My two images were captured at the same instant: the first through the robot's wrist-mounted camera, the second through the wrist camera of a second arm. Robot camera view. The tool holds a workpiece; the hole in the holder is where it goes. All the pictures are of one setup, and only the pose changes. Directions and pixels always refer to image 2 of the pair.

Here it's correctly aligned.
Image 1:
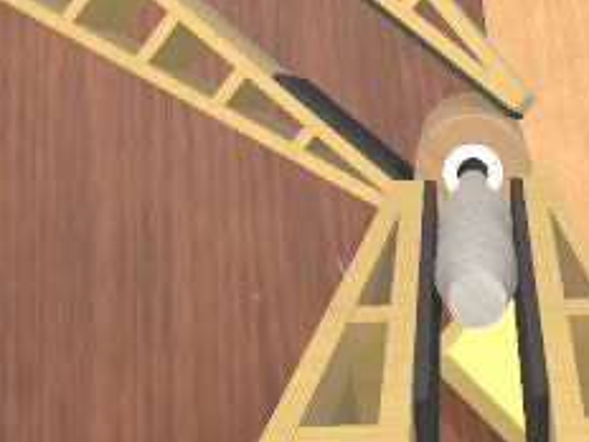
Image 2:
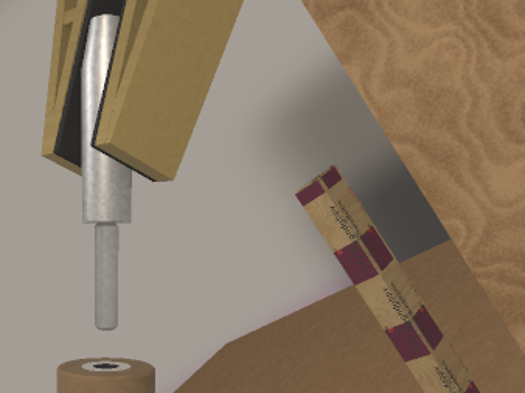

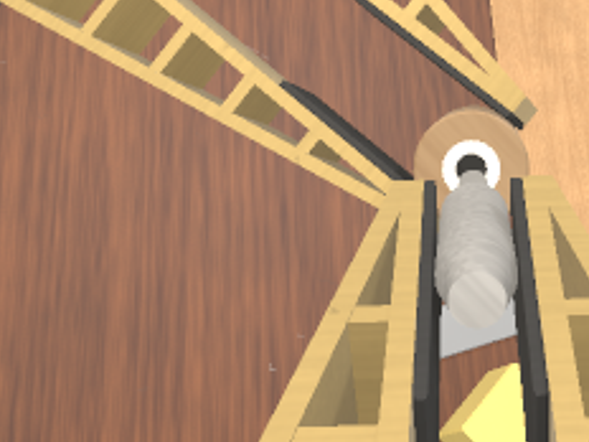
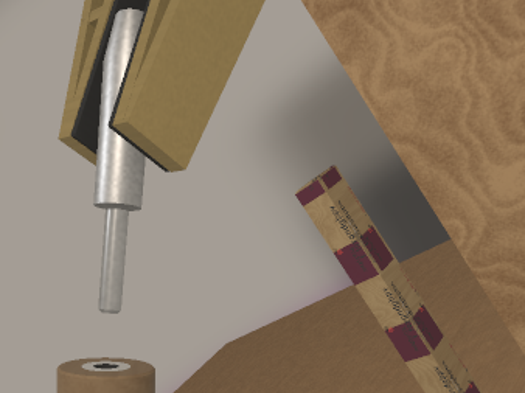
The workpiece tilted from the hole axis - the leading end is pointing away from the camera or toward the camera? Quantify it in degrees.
Toward, 5°

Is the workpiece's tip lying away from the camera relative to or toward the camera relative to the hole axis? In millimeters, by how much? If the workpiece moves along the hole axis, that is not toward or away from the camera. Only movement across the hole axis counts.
Away, 1.0 mm
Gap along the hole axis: 9.3 mm

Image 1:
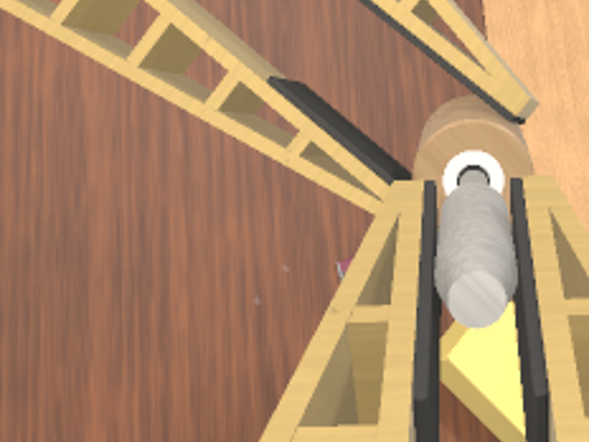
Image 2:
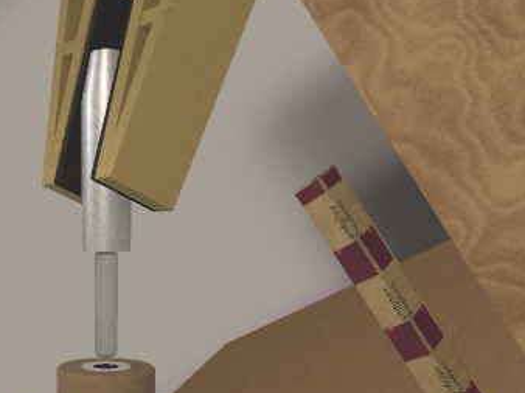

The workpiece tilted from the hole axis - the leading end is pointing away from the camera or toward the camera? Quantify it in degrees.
0°

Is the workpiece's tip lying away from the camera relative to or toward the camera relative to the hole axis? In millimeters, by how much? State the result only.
0.0 mm
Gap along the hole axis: 1.8 mm

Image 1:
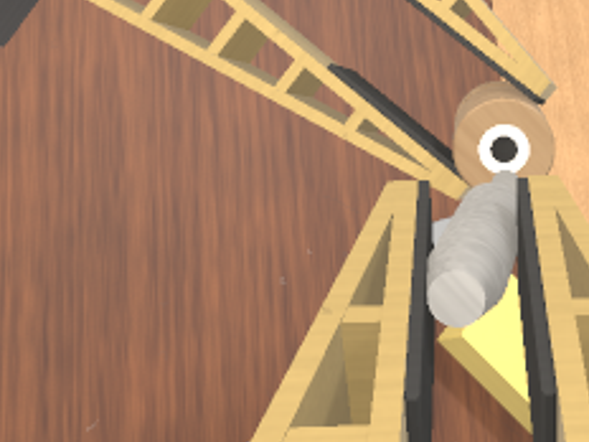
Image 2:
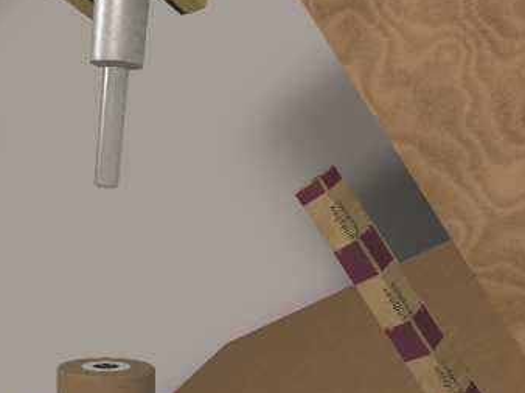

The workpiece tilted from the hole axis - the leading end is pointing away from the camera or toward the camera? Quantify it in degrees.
Away, 6°

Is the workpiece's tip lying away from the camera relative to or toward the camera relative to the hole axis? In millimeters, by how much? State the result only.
Toward, 1.2 mm
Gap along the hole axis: 29.8 mm
